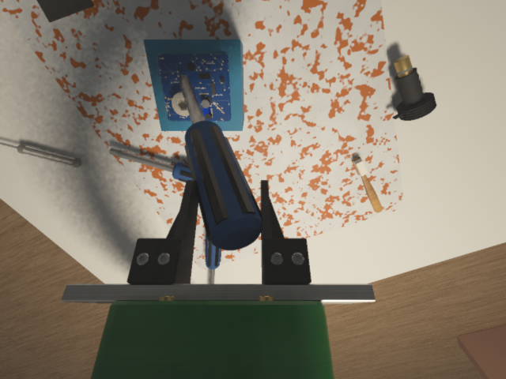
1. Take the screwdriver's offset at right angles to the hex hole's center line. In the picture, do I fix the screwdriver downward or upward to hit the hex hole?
Fix it downward in the picture.
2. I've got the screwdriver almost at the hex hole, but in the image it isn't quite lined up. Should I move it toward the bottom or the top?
bottom
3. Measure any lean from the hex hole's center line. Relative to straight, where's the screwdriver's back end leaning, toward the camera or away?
It's leaning toward the camera.
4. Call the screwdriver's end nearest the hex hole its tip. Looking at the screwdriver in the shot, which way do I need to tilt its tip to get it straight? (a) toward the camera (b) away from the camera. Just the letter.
a
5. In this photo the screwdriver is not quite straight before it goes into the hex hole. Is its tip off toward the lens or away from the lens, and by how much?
Away from the lens, 13.1°
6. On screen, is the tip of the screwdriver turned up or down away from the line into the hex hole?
up
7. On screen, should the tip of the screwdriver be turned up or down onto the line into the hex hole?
down
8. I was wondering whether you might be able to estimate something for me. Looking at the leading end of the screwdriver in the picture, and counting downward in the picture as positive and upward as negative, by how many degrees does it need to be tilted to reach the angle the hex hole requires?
+26.0°
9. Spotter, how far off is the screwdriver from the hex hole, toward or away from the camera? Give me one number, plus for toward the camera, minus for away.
+10.9 mm
